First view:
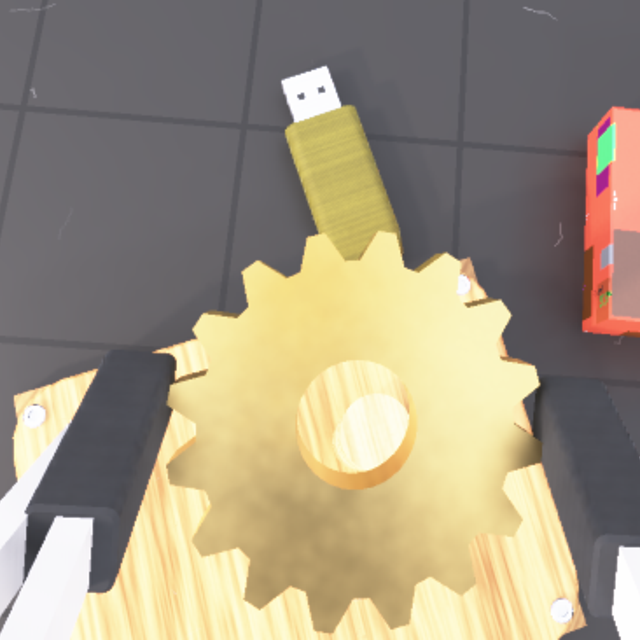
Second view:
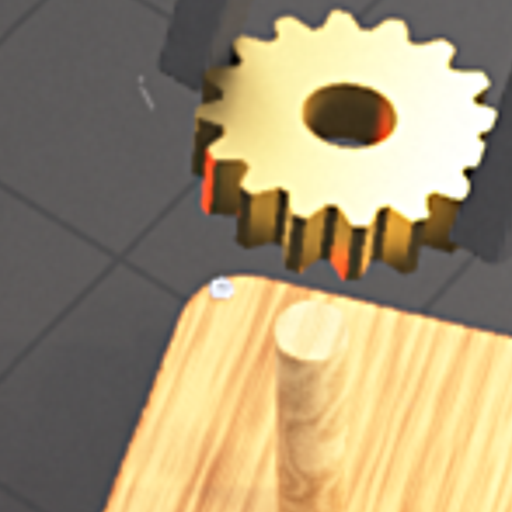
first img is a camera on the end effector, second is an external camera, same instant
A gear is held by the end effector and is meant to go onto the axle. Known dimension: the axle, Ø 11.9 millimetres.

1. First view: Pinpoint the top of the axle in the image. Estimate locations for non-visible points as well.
x=376, y=431
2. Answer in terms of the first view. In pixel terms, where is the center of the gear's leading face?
x=353, y=412
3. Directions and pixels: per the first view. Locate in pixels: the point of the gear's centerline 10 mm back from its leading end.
x=356, y=422
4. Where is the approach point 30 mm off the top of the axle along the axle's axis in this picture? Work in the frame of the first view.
x=388, y=425
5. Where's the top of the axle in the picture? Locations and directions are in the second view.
x=312, y=330
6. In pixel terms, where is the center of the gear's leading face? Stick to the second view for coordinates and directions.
x=341, y=172
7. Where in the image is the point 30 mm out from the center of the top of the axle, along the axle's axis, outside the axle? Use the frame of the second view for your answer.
x=313, y=217
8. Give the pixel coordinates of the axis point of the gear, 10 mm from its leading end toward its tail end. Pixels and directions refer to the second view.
x=348, y=123
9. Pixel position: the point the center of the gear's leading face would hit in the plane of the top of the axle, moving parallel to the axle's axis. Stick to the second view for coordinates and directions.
x=337, y=350
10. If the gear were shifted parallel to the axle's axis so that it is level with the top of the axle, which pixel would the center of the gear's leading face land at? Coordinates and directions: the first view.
x=342, y=424
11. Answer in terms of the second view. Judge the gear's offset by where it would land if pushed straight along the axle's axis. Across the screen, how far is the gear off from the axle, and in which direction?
4.2 mm to the right
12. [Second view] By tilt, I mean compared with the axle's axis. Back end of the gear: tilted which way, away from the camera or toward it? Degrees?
Away from the camera, 7°
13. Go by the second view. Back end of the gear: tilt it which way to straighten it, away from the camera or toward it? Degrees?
Toward the camera, 7°
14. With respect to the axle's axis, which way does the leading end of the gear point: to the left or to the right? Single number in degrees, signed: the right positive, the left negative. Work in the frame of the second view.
-5
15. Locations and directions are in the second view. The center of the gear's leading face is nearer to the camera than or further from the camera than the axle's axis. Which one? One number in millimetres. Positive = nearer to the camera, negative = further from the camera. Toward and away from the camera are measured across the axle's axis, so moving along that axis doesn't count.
3.9
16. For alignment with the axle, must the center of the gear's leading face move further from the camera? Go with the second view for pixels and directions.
yes
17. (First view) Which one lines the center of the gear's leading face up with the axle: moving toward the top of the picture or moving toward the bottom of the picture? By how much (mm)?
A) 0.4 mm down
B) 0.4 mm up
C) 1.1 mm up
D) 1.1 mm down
D
